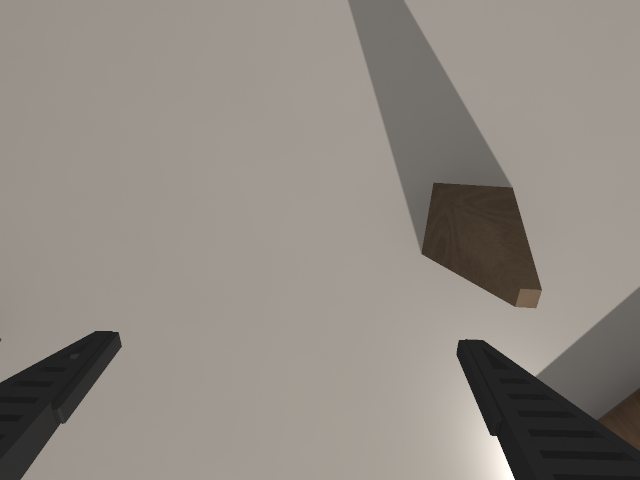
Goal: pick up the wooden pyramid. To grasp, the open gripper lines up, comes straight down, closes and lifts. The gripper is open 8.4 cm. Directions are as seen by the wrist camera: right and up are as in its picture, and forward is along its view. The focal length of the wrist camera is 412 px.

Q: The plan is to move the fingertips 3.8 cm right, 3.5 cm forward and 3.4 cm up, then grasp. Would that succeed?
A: No.

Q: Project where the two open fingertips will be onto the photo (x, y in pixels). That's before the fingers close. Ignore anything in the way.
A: [284, 213] and [535, 217]
